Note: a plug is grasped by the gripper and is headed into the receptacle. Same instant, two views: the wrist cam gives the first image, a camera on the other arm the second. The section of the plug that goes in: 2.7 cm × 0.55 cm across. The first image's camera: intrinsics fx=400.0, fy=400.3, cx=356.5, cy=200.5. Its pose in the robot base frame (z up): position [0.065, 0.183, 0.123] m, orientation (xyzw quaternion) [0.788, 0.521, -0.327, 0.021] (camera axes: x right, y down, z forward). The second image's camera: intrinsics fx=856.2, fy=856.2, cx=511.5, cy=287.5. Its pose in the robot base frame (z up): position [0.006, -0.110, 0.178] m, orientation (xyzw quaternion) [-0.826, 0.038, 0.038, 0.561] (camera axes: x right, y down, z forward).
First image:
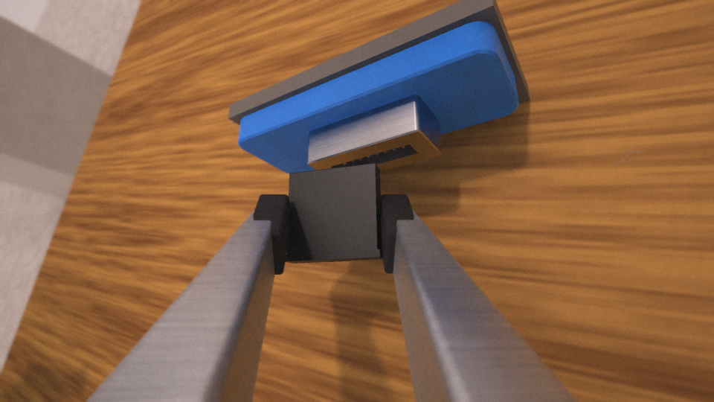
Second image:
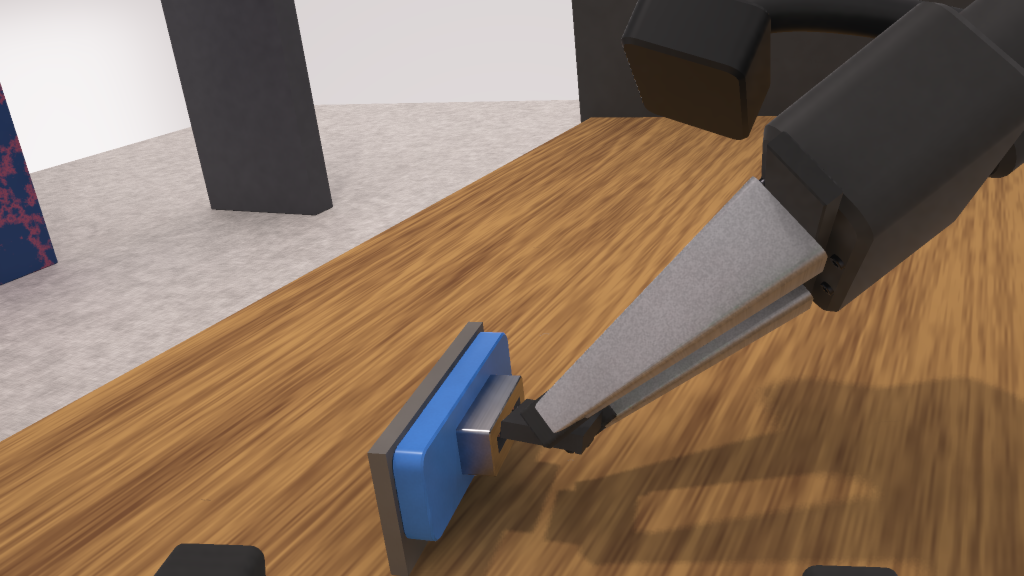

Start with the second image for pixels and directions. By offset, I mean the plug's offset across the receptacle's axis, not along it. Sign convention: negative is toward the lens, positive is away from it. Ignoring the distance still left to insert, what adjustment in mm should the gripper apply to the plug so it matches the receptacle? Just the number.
12

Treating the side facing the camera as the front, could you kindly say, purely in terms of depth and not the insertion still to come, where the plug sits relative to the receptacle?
In front of it

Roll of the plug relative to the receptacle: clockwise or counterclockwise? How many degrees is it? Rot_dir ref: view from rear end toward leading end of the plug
14 degrees clockwise

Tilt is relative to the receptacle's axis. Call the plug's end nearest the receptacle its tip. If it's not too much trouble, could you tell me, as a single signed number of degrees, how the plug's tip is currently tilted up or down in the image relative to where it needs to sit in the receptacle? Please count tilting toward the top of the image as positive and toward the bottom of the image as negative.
+7°

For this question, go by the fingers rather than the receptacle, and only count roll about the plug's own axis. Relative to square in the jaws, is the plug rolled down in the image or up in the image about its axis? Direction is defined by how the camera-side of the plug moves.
Down

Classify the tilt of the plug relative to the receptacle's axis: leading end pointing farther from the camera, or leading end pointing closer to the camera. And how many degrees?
1 degree closer
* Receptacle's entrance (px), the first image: [372, 160]
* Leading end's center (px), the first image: [334, 170]
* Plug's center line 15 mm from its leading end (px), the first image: [334, 219]
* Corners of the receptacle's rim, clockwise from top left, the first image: [330, 166], [409, 144], [418, 153], [341, 173]
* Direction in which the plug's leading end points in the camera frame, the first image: [-0.01, -0.97, 0.25]
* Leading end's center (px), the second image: [513, 417]
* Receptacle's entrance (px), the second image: [509, 424]
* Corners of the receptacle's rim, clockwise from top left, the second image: [519, 396], [521, 411], [498, 454], [496, 437]
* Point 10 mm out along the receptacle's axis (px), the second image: [537, 425]
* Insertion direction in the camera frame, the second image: [-0.96, -0.01, 0.30]
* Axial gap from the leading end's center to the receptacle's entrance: 5 mm
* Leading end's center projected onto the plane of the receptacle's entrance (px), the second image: [499, 416]
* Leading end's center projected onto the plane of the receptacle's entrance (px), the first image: [334, 156]

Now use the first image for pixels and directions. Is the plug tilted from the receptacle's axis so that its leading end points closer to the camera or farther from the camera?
Closer

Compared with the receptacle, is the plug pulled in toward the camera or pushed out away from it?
Pulled in

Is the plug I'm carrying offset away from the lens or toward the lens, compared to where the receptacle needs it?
It's offset toward the lens.

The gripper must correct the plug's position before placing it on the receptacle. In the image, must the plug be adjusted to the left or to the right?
To the right

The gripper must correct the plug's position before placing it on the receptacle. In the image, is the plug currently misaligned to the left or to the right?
To the left
